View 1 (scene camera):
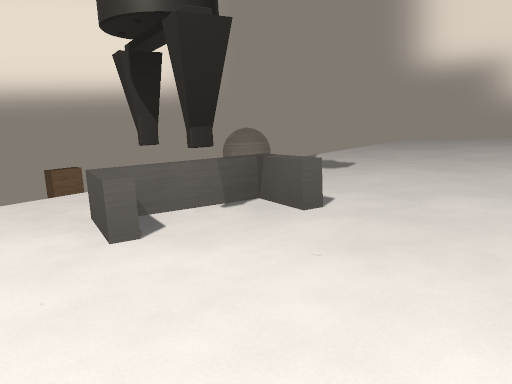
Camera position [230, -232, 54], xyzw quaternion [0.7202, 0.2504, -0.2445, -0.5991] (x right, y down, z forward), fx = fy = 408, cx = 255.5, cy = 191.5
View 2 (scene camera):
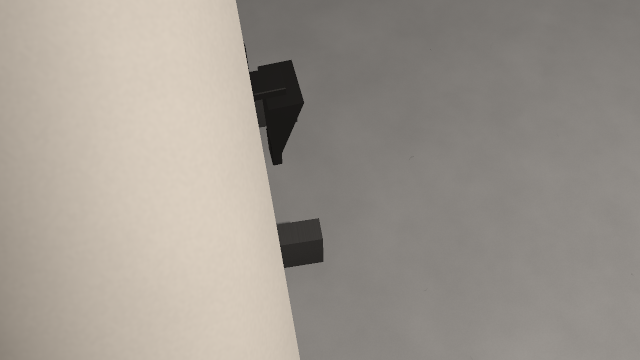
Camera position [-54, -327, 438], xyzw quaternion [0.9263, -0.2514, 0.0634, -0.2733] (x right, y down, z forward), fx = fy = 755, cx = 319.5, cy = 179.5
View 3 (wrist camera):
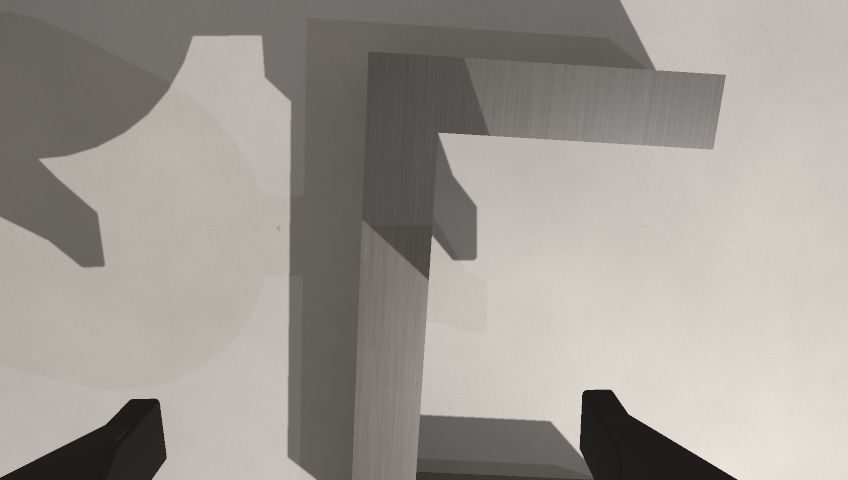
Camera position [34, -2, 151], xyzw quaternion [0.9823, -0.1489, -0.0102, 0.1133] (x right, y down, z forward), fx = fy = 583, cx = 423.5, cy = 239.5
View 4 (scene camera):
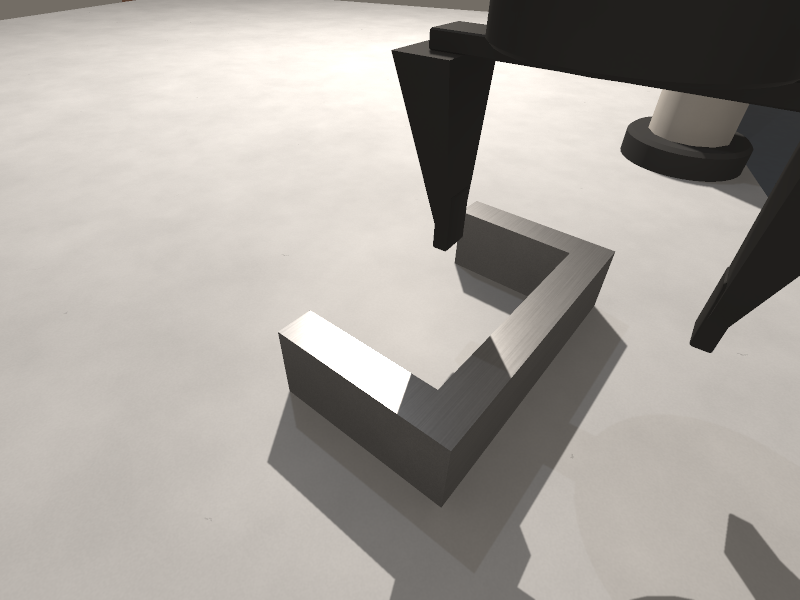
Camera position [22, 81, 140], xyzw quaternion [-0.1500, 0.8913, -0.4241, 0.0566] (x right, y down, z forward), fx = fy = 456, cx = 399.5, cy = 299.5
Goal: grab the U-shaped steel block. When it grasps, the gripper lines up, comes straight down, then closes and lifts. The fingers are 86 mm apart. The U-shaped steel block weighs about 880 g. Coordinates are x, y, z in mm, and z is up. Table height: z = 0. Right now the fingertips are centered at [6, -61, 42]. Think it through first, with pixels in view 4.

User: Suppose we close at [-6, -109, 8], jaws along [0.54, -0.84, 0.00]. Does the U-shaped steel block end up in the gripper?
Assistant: Open fingertips: [532, 242] and [630, 353]
Their height above the table: 8 mm
Way in: clear.
The fingers overlap it by 23 mm from their tips.
They meet a corner or a slope.
That's too steep for friction to hold.
Answer: No
